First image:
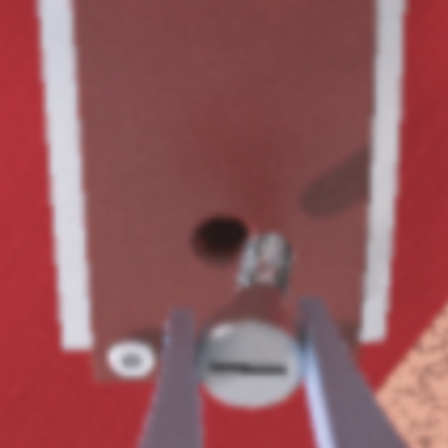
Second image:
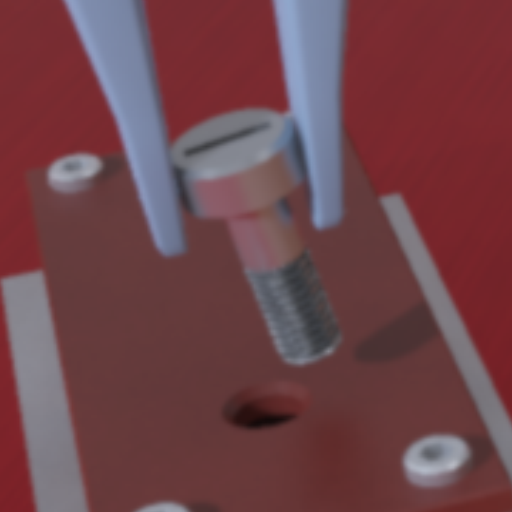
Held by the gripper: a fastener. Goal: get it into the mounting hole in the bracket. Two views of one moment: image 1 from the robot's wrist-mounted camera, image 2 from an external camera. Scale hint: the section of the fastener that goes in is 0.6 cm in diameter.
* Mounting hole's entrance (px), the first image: x=224, y=240
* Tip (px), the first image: x=268, y=253
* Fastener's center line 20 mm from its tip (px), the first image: x=250, y=355
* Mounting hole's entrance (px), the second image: x=266, y=404
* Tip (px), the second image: x=312, y=346
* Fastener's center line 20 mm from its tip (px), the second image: x=236, y=162
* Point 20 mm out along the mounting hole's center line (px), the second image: x=222, y=214
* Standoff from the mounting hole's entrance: 4 mm
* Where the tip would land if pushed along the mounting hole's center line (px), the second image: x=321, y=387
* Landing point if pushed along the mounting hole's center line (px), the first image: x=266, y=233
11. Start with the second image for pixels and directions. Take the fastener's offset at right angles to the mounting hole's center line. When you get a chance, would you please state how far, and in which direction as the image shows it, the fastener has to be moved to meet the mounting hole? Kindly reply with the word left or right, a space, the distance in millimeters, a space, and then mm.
left 5 mm
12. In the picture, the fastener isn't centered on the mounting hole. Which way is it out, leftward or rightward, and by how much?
Rightward, 5 mm
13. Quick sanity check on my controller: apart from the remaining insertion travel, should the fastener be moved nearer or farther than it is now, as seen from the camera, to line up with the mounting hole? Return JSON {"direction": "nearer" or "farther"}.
{"direction": "nearer"}
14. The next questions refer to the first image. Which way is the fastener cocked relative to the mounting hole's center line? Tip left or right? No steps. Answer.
Right
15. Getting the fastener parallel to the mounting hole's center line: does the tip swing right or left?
Left
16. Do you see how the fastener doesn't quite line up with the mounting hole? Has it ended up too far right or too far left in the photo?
It's ended up too far right.
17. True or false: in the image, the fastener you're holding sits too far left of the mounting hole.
False
